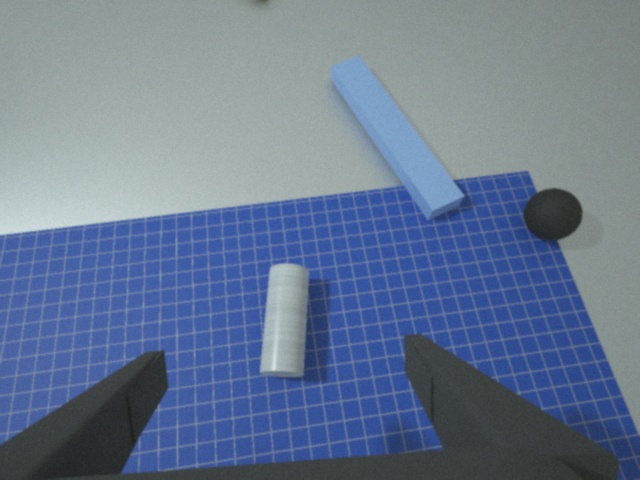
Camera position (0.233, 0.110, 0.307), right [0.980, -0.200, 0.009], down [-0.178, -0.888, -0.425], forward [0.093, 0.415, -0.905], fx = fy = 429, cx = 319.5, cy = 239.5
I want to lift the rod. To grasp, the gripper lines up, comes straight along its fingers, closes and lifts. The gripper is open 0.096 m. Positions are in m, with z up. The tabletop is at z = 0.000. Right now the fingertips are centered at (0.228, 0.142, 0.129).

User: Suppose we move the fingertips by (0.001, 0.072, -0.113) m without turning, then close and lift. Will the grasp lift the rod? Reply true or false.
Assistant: true
